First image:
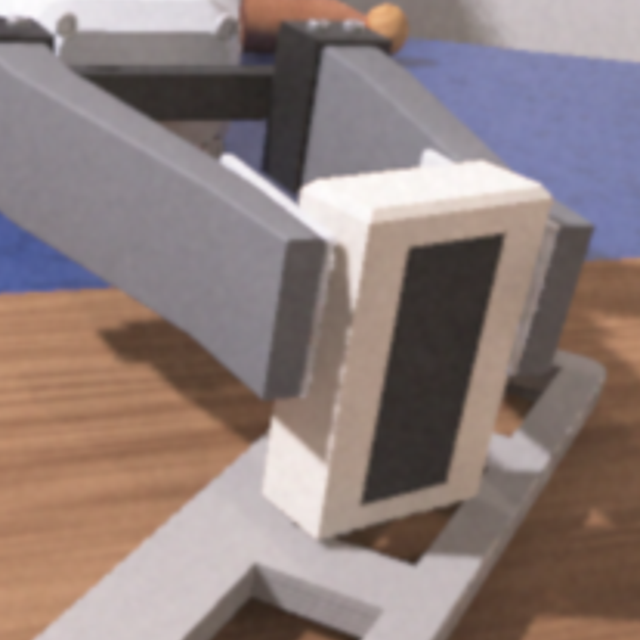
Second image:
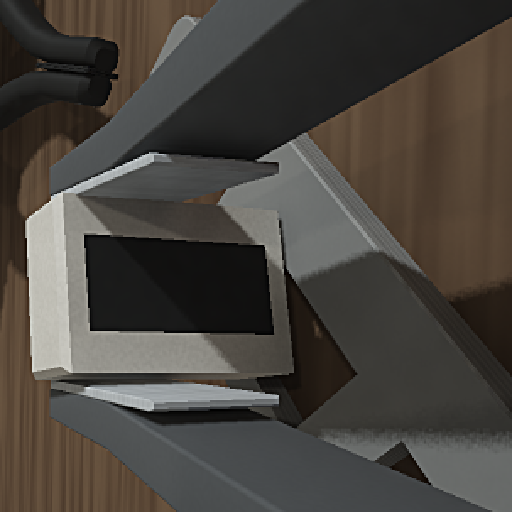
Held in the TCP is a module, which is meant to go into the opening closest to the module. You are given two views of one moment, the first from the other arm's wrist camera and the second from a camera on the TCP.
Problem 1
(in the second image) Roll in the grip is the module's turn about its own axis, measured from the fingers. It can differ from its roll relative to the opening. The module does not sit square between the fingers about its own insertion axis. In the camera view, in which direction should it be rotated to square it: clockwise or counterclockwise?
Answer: Clockwise
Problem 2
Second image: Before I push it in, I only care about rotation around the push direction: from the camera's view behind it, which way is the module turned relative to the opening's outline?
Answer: Clockwise
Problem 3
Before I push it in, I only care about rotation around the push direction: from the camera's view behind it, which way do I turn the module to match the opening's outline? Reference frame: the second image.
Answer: Counterclockwise
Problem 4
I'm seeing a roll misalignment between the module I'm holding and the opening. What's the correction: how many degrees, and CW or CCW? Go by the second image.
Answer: 31° CCW
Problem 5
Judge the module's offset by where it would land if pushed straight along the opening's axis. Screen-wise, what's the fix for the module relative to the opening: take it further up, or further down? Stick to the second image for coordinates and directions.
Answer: Take it further down on the screen.
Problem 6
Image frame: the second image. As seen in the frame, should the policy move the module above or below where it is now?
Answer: Below
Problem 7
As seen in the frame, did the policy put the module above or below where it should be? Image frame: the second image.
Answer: Above
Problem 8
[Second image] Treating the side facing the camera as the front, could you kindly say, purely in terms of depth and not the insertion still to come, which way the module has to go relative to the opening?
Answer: Toward the front
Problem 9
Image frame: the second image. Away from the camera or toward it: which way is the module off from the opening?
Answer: away
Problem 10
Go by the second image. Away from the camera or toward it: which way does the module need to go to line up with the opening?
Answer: toward
